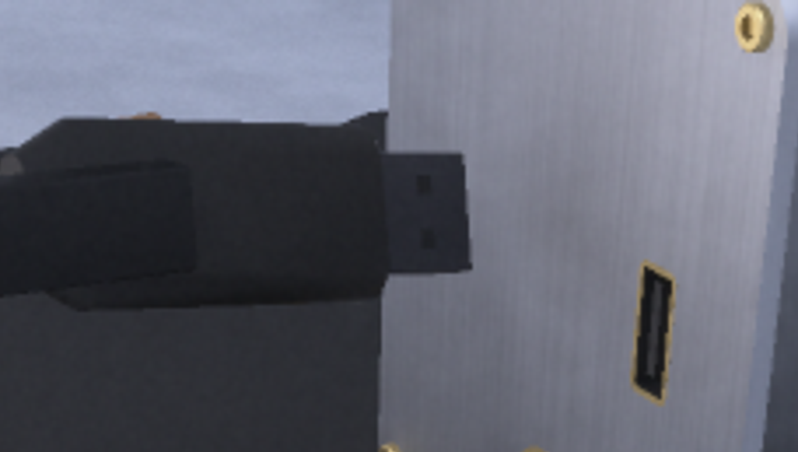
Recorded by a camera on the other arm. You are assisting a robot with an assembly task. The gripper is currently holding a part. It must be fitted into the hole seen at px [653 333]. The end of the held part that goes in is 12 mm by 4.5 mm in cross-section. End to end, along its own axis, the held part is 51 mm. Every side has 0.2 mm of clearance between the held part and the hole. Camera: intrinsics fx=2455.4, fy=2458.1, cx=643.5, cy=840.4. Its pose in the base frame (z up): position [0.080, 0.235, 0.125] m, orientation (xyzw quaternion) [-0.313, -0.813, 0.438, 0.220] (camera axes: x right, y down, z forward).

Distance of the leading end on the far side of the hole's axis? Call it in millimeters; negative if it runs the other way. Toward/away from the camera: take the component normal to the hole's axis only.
25.3

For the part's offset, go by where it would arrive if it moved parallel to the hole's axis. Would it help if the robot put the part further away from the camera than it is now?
No

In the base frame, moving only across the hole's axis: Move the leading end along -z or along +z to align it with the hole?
-z

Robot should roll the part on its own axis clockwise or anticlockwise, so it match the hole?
clockwise

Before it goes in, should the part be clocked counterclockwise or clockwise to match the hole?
clockwise

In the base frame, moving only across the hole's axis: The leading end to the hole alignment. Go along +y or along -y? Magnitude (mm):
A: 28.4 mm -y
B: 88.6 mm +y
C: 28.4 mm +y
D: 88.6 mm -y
C

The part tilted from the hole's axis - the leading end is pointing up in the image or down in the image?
Down

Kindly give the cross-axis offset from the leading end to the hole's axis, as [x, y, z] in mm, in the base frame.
[5.0, 28.4, -3.9]

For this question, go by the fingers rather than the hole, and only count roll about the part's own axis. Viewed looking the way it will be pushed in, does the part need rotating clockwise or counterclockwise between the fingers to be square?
clockwise

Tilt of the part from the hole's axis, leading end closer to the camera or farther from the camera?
Farther

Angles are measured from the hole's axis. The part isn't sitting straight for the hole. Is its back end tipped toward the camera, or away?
Toward

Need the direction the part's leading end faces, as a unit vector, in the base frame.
[-0.99, 0.07, -0.13]

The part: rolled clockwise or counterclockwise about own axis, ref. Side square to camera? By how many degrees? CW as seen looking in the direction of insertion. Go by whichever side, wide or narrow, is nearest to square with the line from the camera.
5° counterclockwise

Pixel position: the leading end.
(456,213)

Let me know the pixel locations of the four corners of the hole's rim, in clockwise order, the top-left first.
(644,265), (672,280), (661,400), (634,384)

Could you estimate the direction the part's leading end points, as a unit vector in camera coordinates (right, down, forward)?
[0.74, -0.17, 0.65]

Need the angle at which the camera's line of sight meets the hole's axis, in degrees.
56

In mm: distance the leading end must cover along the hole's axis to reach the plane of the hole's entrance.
5.5 mm

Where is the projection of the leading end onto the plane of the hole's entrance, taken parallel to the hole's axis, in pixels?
(500,208)

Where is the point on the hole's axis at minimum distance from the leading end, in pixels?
(607,340)
